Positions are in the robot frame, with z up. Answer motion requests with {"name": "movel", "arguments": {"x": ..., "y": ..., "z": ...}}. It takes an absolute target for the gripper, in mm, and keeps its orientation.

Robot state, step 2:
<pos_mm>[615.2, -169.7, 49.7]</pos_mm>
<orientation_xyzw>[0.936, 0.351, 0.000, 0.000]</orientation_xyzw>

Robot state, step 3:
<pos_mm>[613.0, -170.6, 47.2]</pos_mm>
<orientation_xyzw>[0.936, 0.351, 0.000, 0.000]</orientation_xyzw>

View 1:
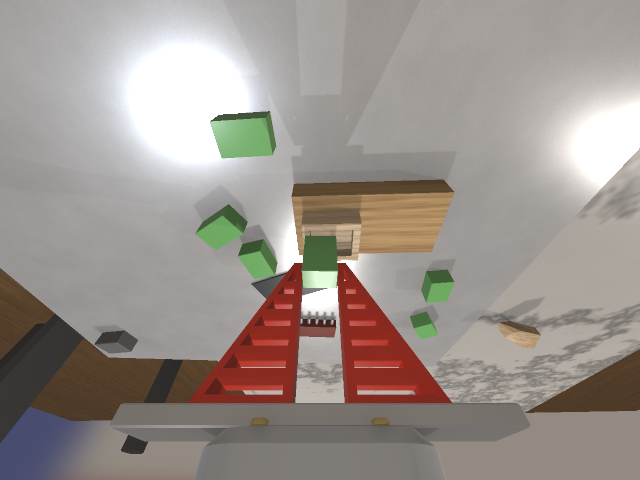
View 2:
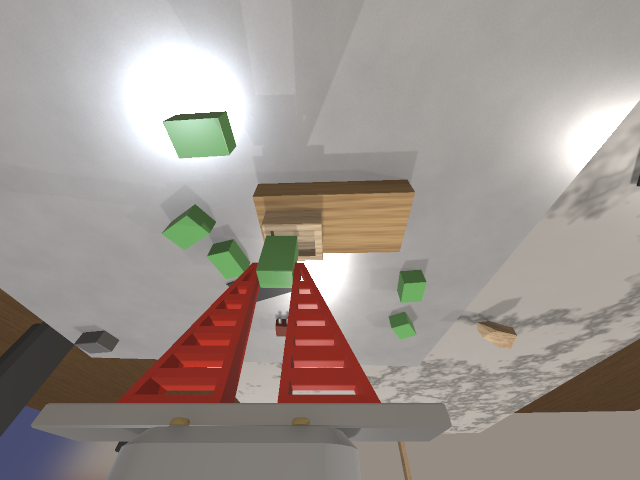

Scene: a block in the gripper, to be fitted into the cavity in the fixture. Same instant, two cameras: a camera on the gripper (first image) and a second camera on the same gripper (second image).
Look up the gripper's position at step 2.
[615.2, -169.7, 49.7]
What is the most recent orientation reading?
[0.936, 0.351, 0.000, 0.000]
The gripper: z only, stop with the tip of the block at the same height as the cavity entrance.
{"name": "movel", "arguments": {"x": 613.0, "y": -170.6, "z": 46.9}}
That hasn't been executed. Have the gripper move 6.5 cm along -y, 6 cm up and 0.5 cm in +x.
{"name": "movel", "arguments": {"x": 618.0, "y": -235.6, "z": 107.2}}
